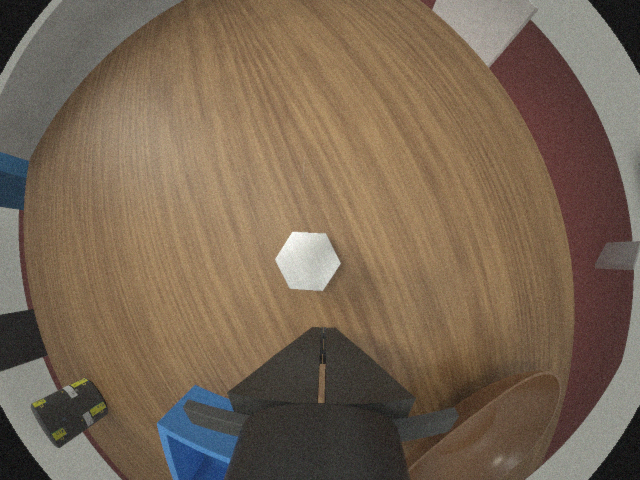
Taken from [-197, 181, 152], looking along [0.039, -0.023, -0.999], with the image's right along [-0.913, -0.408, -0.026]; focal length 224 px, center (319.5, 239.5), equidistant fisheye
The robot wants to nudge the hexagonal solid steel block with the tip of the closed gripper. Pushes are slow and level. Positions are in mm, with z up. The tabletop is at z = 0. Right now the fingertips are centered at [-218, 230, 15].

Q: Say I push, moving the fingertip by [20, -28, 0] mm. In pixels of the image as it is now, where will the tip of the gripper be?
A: [312, 280]

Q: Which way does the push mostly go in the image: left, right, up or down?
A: up

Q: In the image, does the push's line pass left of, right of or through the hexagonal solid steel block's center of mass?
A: Through it

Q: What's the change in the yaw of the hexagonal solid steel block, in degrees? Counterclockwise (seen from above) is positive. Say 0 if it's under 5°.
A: 0

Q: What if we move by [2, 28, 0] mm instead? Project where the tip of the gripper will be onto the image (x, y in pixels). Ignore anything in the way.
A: [303, 363]

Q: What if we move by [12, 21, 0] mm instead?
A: [294, 349]
